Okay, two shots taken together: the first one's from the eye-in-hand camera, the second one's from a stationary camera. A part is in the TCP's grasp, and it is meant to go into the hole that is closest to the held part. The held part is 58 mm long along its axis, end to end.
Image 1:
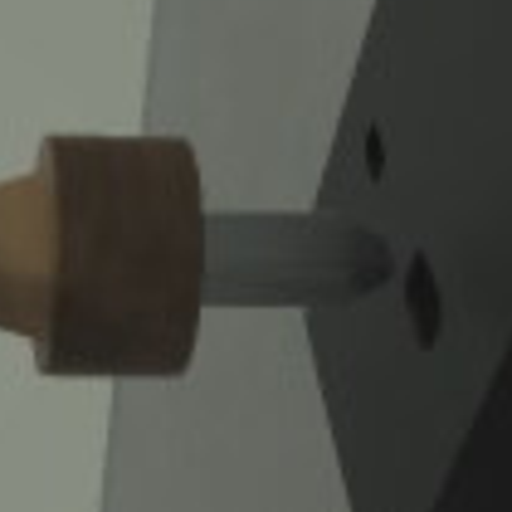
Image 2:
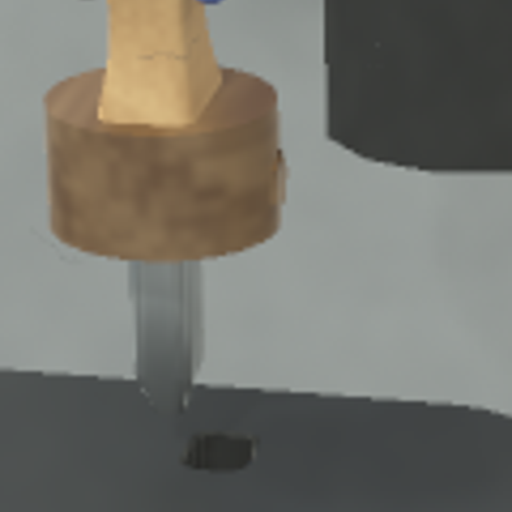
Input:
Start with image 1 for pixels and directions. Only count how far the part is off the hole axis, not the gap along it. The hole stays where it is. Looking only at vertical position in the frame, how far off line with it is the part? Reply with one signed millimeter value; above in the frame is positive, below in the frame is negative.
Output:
+3 mm
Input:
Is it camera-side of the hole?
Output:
Yes.
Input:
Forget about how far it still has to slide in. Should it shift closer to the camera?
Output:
No
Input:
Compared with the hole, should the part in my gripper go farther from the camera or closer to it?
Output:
It should go farther from the camera.
